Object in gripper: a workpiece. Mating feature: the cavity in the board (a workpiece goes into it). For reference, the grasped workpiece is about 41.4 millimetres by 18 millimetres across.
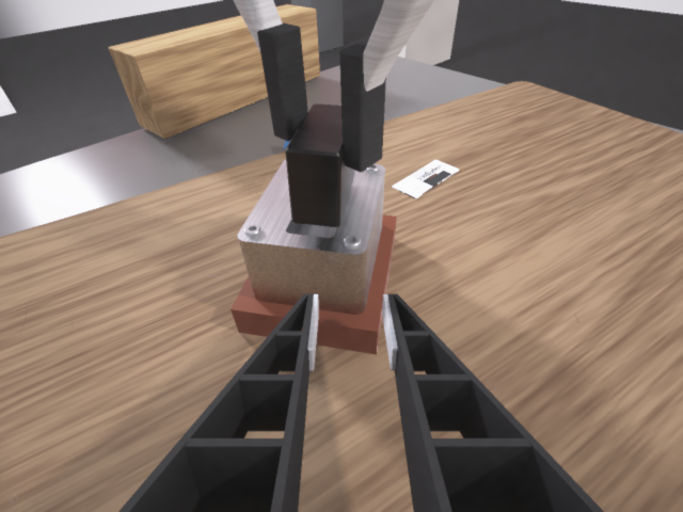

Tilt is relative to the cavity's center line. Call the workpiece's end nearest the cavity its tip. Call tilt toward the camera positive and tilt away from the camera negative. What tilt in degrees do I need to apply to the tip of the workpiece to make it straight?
-1.6°
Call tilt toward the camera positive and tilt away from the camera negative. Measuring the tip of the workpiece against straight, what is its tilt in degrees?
+1.6°
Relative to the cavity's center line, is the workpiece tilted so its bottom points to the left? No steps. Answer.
Yes
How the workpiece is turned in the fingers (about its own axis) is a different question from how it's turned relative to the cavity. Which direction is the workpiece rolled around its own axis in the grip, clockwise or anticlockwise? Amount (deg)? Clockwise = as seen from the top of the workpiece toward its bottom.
Anticlockwise, 31.7 degrees
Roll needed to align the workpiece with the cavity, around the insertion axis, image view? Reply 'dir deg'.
cw 2.4
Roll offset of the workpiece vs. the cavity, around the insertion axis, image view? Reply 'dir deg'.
ccw 2.4
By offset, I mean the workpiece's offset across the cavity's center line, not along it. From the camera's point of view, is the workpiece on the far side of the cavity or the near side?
The near side
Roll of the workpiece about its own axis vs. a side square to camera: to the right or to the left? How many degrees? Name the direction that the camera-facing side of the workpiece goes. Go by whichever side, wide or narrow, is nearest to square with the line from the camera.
Left, 11.5 degrees
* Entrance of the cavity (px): x=322, y=203
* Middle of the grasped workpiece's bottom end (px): x=326, y=196
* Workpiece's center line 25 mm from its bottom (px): x=325, y=135
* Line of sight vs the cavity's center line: 55.0 degrees
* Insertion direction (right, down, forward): [0.03, 0.73, 0.68]
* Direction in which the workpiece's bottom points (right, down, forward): [-0.01, 0.75, 0.66]
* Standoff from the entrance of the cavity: 4 mm
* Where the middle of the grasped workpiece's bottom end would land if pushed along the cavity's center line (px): x=326, y=205
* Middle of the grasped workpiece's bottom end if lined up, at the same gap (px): x=321, y=194
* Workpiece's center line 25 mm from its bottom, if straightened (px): x=322, y=136
